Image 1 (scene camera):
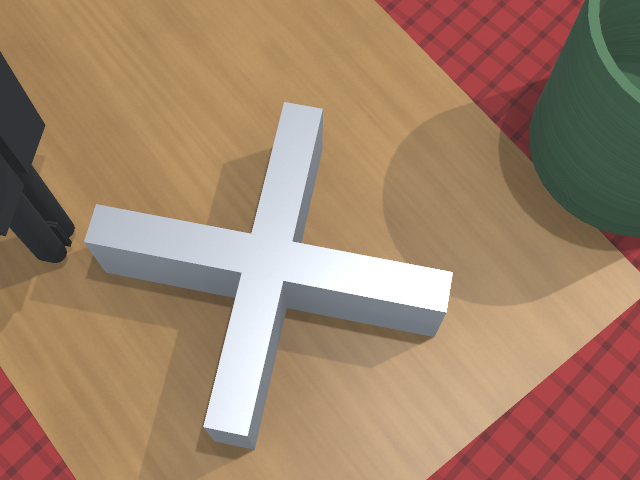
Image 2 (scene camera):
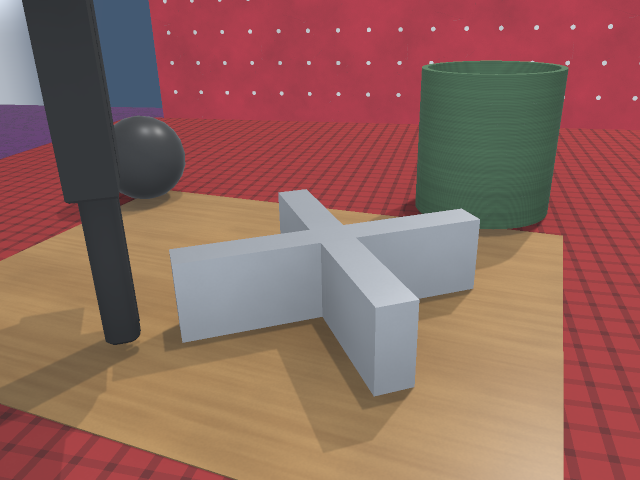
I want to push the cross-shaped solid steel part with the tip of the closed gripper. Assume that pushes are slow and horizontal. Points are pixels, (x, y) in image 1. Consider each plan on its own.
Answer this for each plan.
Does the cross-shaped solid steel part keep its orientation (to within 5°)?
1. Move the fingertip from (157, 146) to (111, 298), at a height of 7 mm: No.
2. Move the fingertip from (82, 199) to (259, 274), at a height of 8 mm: No.
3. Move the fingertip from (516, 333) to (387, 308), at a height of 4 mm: Yes.
